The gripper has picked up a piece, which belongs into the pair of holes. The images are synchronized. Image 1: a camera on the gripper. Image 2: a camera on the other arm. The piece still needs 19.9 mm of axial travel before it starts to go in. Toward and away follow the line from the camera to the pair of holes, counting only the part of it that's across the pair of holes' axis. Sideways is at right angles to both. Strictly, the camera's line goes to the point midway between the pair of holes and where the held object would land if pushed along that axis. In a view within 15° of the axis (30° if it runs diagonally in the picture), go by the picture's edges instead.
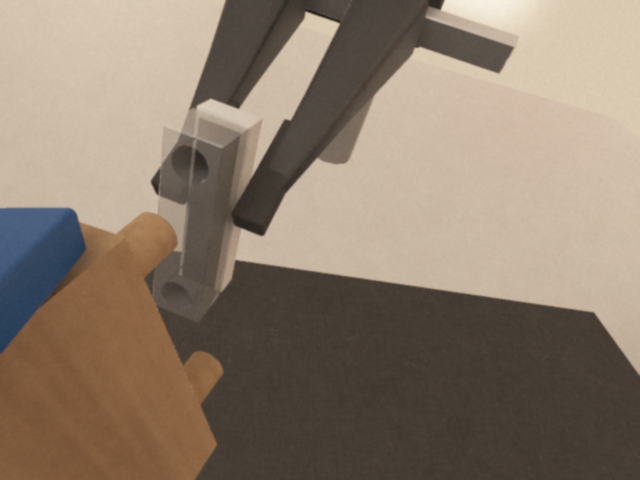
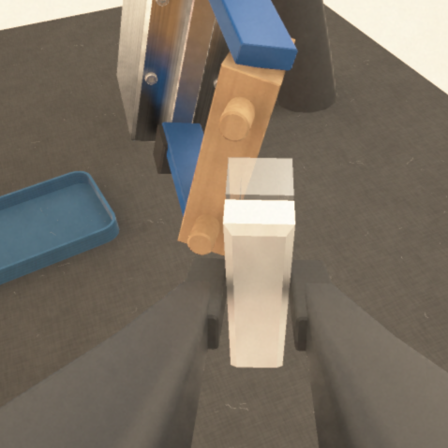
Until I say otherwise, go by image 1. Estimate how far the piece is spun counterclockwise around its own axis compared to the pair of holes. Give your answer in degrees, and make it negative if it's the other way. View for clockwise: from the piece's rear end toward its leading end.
15
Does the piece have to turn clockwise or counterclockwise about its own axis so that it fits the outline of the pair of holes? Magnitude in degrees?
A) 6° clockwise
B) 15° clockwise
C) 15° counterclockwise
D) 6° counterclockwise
B
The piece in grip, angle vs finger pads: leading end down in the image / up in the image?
up
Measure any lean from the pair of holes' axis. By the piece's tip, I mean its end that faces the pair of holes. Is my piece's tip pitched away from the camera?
No.
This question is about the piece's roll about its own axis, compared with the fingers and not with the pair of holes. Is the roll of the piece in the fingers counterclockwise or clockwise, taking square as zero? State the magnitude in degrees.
1° clockwise
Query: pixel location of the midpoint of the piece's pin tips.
(188, 304)
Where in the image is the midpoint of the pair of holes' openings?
(182, 237)
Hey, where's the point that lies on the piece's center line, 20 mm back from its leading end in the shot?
(119, 381)
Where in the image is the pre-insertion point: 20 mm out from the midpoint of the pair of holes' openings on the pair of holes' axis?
(133, 283)
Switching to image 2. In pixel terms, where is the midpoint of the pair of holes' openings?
(258, 241)
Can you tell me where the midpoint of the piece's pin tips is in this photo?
(215, 190)
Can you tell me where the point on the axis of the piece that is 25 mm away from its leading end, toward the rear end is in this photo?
(230, 154)
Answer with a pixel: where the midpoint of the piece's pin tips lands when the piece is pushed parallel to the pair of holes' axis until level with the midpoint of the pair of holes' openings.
(210, 239)
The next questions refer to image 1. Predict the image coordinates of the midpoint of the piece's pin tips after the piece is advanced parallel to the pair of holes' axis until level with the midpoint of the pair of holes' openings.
(229, 254)
